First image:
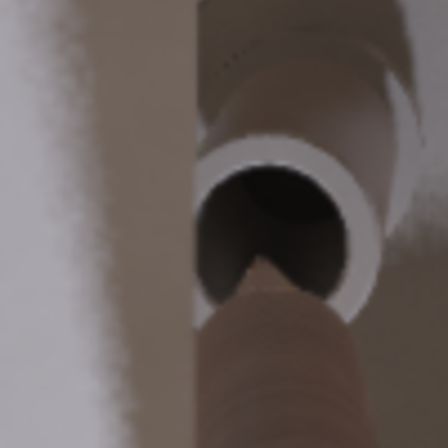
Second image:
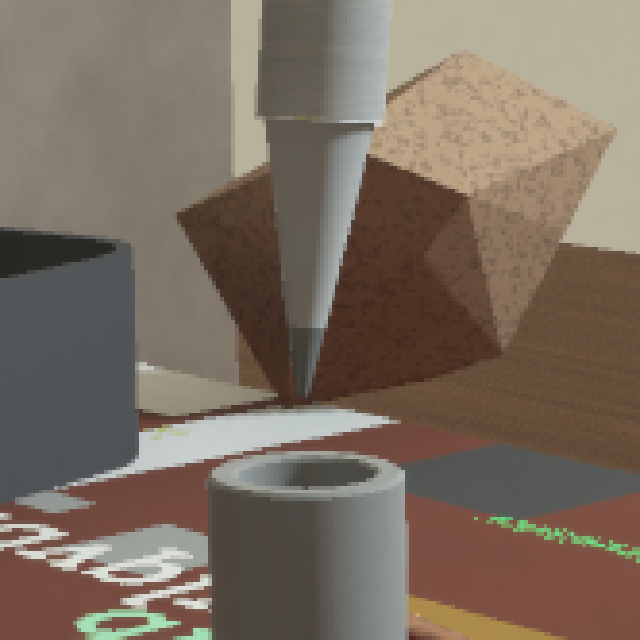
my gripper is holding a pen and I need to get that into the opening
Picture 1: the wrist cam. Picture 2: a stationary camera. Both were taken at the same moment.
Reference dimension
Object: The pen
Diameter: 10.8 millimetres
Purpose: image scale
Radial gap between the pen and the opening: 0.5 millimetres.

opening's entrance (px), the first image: [268, 246]
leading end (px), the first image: [261, 264]
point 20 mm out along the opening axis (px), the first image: [240, 314]
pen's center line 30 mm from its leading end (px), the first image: [278, 411]
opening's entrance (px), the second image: [305, 471]
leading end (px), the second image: [302, 394]
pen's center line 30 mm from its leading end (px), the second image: [324, 37]
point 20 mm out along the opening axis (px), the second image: [302, 238]
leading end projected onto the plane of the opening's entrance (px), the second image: [303, 471]
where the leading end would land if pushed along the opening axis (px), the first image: [269, 243]

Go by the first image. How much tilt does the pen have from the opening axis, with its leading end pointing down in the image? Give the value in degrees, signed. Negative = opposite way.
-3

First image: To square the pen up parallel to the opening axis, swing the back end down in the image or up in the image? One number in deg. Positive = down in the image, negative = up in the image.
-3

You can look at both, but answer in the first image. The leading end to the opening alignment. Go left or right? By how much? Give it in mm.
left, 0.1 mm

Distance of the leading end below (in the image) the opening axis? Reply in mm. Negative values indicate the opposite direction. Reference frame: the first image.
-0.2

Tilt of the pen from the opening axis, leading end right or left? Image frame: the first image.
left

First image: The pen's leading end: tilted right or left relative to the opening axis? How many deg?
left, 7°
